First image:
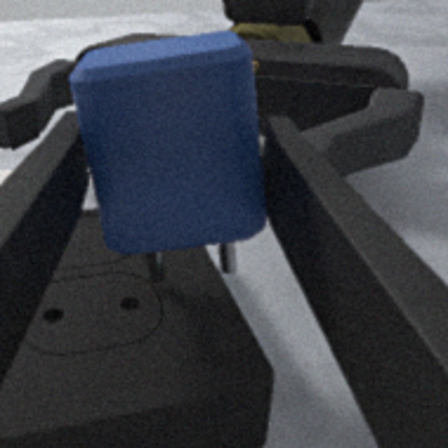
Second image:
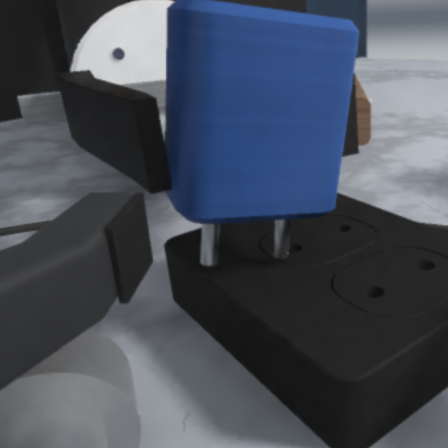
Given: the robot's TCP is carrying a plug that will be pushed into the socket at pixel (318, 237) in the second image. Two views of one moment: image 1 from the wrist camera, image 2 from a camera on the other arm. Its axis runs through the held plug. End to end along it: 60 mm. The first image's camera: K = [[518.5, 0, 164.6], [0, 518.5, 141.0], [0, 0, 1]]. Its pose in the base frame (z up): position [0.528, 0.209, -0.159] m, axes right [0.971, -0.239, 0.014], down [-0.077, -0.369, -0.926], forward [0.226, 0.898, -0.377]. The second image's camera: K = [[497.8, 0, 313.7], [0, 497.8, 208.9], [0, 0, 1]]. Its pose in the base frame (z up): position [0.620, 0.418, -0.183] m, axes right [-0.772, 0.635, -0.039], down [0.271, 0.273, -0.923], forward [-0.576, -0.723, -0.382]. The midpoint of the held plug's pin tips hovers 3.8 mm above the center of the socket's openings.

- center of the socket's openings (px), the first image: (92, 309)
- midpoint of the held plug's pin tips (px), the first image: (193, 274)
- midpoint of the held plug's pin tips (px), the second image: (245, 260)
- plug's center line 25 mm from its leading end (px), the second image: (252, 166)
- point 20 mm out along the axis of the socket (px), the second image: (316, 173)
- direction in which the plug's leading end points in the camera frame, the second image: [-0.12, 0.94, 0.33]
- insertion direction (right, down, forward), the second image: [0.04, 0.92, 0.38]
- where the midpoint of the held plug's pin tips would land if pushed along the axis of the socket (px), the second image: (246, 272)
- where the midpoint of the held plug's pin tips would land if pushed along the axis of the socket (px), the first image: (192, 286)
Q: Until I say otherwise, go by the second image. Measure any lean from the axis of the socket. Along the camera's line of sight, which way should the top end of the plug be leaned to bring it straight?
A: Toward the camera
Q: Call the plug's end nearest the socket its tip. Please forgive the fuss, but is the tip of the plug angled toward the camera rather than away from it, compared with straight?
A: Yes
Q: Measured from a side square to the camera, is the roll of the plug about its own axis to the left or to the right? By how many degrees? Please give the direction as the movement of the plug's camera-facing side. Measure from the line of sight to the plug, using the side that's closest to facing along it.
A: right, 20°
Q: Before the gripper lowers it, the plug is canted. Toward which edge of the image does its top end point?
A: Right
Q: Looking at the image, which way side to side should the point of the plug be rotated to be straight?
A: Right
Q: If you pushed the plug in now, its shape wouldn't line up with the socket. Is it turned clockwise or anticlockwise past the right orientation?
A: It's turned clockwise past it.
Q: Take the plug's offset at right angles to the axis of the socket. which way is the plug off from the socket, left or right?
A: left
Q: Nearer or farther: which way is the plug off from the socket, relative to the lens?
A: Nearer
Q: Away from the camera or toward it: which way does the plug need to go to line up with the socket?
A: away
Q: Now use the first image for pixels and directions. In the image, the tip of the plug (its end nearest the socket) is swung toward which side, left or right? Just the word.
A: right
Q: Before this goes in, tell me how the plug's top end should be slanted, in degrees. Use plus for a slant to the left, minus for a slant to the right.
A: -9°
